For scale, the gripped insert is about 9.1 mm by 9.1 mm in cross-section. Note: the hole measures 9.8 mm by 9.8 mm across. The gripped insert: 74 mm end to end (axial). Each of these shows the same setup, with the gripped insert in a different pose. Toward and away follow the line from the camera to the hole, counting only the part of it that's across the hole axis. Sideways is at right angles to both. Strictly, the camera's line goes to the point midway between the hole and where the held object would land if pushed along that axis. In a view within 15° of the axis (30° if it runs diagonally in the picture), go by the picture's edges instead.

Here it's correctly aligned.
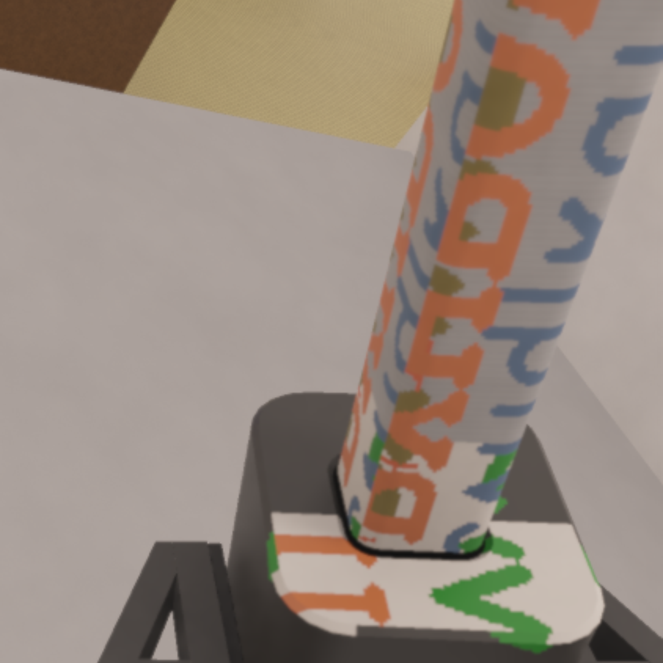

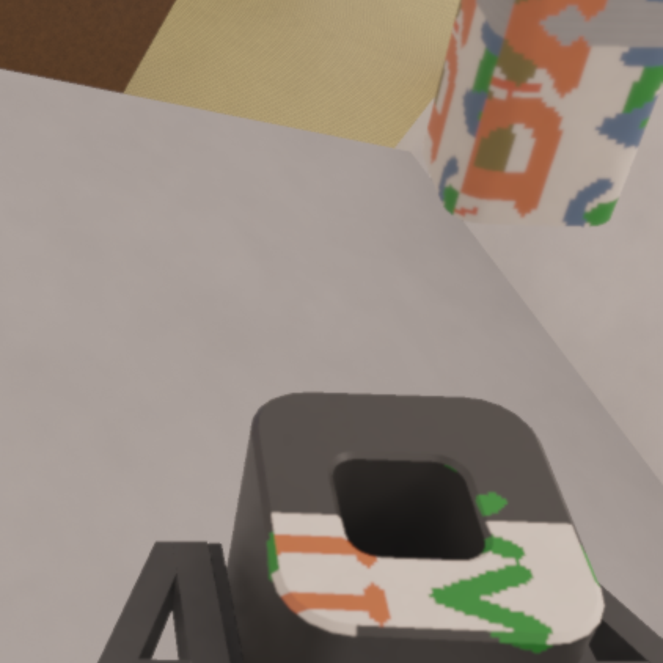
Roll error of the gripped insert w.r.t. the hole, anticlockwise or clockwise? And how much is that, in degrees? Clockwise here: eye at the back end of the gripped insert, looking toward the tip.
0 degrees

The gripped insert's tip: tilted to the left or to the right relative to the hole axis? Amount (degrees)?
0 degrees

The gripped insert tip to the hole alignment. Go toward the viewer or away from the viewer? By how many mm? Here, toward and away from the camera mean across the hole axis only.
away, 0.1 mm
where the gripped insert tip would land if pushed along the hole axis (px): (411, 505)

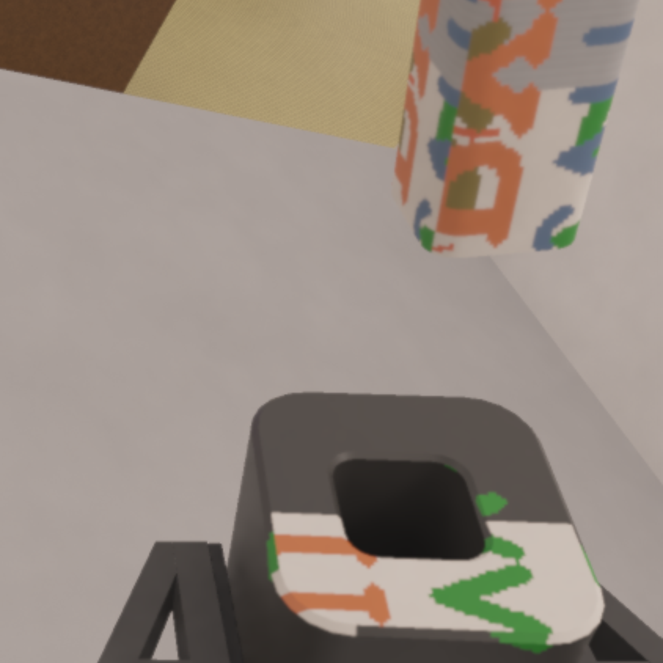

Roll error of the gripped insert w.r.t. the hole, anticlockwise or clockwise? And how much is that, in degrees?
anticlockwise, 6 degrees

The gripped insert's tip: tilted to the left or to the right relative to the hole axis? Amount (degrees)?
right, 4 degrees

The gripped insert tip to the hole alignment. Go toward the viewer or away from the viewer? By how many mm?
toward, 2.7 mm
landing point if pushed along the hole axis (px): (401, 475)

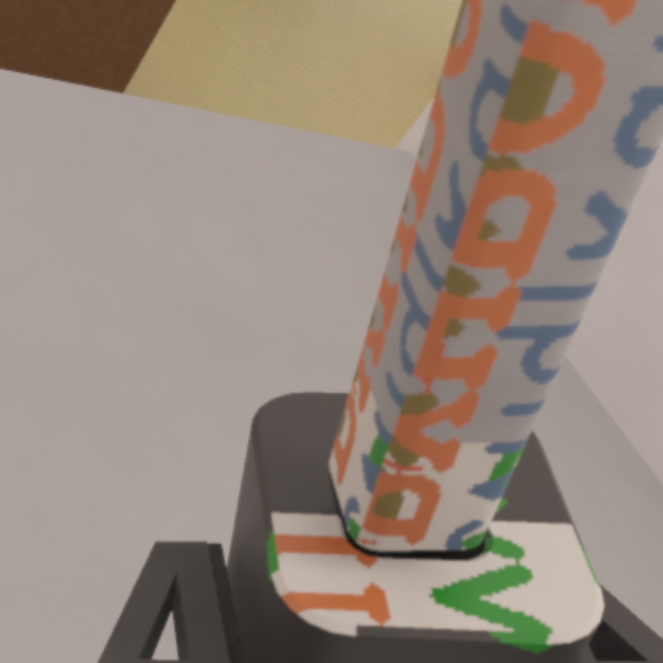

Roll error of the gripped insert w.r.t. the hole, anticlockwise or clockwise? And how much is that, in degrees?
anticlockwise, 5 degrees

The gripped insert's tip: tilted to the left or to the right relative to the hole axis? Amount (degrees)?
left, 2 degrees

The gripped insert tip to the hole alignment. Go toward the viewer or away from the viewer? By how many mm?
away, 2.7 mm
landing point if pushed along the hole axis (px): (395, 527)

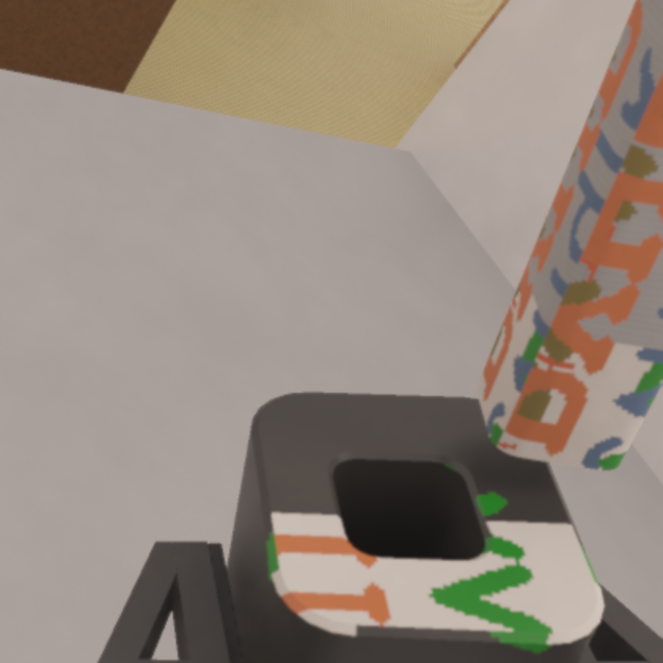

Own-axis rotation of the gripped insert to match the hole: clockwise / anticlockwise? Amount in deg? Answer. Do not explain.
anticlockwise, 5 degrees

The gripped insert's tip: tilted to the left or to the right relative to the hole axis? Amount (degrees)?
left, 3 degrees

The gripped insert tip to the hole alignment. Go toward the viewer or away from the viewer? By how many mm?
toward, 9.1 mm
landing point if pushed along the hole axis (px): (532, 458)
